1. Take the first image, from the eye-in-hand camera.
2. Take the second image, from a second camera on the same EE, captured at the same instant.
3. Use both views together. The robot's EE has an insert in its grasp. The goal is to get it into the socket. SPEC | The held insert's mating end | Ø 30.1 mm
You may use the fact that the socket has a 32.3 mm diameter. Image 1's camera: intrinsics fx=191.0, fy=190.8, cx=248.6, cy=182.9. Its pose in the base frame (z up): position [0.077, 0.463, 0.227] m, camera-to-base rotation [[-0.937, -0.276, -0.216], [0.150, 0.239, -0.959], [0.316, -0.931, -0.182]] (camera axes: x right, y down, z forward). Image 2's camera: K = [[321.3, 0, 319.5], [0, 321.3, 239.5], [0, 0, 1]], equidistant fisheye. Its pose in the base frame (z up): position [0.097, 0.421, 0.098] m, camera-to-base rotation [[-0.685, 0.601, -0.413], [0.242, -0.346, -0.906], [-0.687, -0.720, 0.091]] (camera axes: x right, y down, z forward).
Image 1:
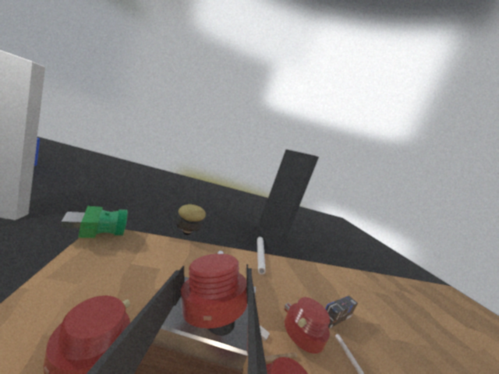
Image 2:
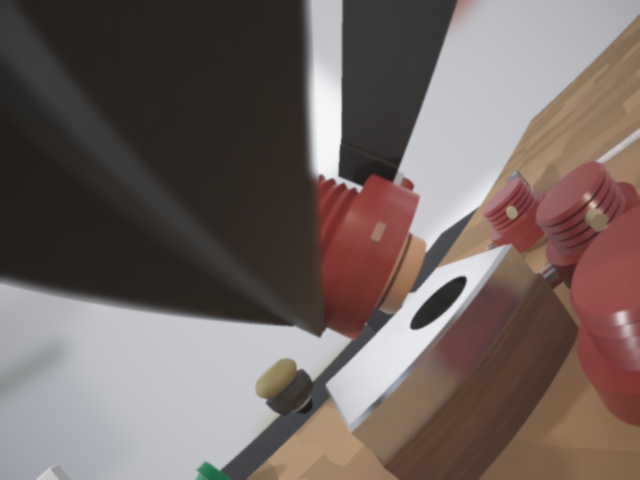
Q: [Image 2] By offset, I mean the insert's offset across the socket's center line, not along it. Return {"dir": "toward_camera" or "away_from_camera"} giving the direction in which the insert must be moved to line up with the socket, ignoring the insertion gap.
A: {"dir": "away_from_camera"}
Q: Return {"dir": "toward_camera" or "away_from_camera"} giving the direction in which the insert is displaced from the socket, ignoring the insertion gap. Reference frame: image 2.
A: {"dir": "toward_camera"}
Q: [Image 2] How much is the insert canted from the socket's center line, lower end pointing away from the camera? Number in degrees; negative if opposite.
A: -2
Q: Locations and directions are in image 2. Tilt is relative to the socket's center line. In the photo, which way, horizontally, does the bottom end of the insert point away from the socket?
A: Right
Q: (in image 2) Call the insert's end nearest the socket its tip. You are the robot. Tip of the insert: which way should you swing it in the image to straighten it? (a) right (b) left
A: b
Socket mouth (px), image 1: (219, 319)
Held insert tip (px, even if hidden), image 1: (215, 313)
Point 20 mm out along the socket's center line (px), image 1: (225, 303)
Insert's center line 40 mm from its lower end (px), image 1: (214, 269)
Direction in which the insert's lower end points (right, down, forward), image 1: [0.02, 1.00, 0.01]
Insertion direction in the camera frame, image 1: [-0.32, 0.93, 0.18]
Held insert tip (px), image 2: (409, 278)
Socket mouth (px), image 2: (437, 302)
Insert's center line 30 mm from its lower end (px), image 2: (336, 244)
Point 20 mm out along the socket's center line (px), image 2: (406, 268)
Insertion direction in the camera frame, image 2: [0.69, 0.72, -0.09]
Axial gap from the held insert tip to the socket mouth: 19.1 mm
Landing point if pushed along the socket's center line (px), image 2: (442, 313)
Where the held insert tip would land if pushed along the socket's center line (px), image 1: (209, 330)
